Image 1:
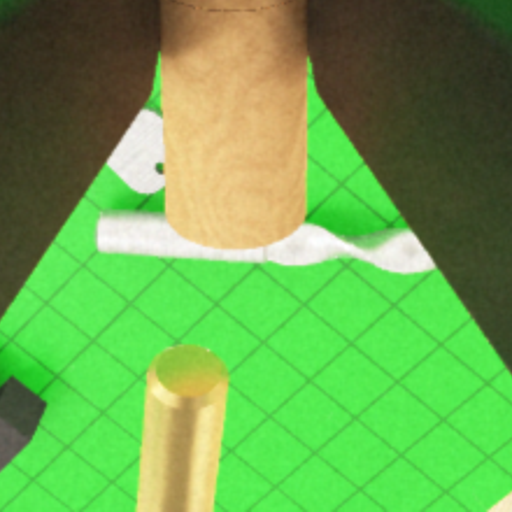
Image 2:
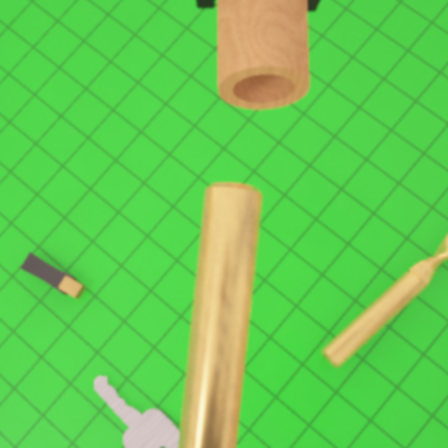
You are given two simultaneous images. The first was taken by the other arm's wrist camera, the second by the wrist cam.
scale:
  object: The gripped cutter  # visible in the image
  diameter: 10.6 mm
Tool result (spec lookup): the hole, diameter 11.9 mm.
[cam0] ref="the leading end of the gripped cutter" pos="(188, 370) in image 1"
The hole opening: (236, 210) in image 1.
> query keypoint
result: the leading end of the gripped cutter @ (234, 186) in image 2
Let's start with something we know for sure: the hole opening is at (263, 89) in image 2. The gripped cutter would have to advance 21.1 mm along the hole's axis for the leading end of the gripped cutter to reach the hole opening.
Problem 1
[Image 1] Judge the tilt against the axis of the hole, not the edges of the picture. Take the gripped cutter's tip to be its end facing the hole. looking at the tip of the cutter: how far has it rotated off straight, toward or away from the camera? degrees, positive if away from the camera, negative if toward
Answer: -9°

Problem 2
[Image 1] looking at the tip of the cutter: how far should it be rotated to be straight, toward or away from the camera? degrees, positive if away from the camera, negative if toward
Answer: +9°

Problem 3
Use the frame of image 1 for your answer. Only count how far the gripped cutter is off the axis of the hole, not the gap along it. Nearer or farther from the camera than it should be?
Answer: nearer

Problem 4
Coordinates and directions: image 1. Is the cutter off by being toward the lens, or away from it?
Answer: Toward the lens, 4 mm.

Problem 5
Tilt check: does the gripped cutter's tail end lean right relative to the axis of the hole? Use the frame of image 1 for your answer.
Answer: No

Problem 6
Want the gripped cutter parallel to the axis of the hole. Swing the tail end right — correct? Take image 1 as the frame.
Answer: Yes
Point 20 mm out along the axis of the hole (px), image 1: (237, 342)
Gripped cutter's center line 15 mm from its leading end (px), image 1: (180, 448)
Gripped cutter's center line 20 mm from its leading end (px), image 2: (223, 296)
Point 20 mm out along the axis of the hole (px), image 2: (265, 188)
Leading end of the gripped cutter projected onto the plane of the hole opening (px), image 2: (233, 78)
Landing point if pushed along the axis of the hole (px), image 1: (184, 228)

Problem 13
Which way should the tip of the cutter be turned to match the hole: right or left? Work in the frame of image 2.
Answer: Left

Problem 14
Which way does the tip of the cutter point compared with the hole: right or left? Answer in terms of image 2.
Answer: Right
